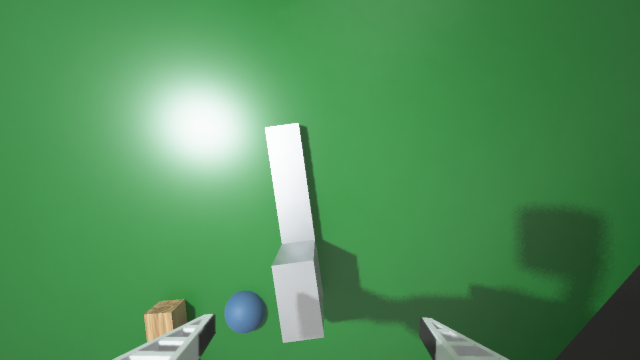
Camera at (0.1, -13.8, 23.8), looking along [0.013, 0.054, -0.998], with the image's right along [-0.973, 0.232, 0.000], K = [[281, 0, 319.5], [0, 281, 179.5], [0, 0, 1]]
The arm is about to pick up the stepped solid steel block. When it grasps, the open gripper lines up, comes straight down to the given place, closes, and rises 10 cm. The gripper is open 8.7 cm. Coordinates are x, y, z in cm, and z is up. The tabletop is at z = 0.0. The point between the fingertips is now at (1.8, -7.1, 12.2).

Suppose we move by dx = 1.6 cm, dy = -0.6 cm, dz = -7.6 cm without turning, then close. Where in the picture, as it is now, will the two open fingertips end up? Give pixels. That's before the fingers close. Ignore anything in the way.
(232, 259) and (357, 261)

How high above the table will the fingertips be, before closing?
4.6 cm

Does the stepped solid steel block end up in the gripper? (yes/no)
yes
